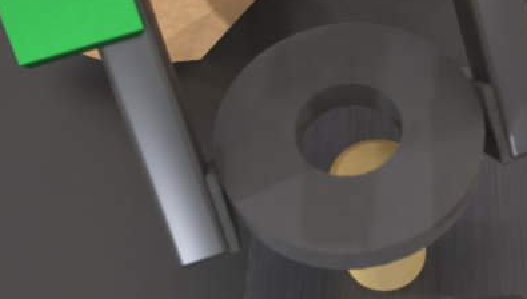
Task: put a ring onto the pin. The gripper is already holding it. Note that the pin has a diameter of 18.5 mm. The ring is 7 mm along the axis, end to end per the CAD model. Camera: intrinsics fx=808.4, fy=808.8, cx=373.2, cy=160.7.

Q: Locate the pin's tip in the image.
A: (375, 175)
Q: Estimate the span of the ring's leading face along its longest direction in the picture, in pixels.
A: 260 px
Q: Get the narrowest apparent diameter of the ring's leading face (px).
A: 222 px
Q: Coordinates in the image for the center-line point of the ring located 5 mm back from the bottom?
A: (349, 134)
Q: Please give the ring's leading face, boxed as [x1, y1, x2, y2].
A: [221, 46, 481, 270]
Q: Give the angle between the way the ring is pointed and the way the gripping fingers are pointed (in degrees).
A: 47 degrees
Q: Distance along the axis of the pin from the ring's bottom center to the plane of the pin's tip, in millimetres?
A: 4 mm
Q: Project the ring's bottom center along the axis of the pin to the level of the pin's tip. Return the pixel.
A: (353, 160)
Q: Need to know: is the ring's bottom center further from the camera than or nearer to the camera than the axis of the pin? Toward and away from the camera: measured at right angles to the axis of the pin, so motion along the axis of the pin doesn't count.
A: further
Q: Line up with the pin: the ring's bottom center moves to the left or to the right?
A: right
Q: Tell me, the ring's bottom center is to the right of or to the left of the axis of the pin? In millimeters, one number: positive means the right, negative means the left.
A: -4
